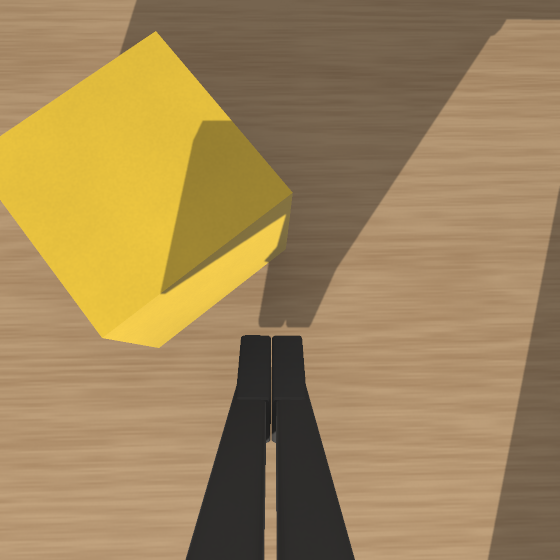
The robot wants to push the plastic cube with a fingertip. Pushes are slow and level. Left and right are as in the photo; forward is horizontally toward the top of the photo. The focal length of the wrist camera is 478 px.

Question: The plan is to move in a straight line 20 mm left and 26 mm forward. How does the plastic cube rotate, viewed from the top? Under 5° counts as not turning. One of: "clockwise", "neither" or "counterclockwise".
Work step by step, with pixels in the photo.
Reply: The push goes from [271, 356] to [207, 273].
In the photo, it goes mostly up.
The center of mass is at [157, 212]. Projected to the push's height, it's at [167, 225].
The push's line passes through the center of mass.
Pushing up, through the center of mass, slides it with almost no turn.
Answer: neither
